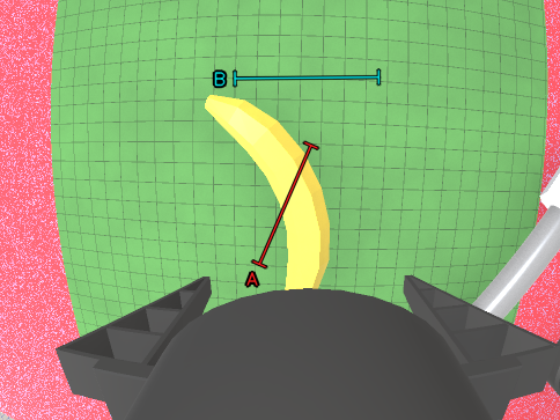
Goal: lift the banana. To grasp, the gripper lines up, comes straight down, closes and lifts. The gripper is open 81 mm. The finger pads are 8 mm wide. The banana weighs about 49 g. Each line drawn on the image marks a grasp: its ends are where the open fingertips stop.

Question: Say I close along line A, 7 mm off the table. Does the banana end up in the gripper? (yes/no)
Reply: yes
